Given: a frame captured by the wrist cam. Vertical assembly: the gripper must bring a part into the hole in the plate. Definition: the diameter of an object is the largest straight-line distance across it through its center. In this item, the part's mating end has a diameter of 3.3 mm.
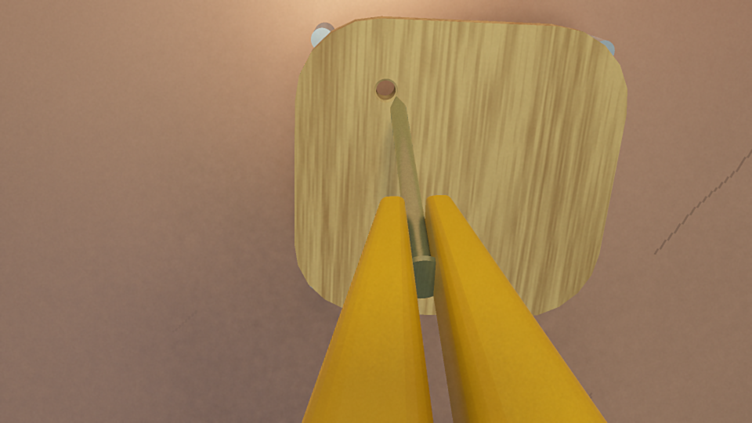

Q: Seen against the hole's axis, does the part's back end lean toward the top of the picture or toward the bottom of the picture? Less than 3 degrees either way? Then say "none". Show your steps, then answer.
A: Tip at (396, 97)
50 mm back along its center line: (419, 259)
If it were straight, that would be at (418, 172)
The difference has a component of 92.2 px toward the bottom of the picture
At about 6.62 px/mm, that's 92.2 / 6.62 = 13.9 mm
Its back end leans asin(13.9 / 50) = 16° that way, so its tip points toward the top of the picture
Final answer: down
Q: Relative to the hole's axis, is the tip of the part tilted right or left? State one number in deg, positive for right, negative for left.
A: -1
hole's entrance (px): (385, 90)
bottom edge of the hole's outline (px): (385, 100)
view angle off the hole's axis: 11 degrees
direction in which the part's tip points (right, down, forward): [-0.03, -0.61, 0.79]
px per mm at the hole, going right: 4.6
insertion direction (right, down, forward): [-0.02, -0.37, 0.93]
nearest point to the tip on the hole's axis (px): (387, 97)
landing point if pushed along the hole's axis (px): (394, 90)
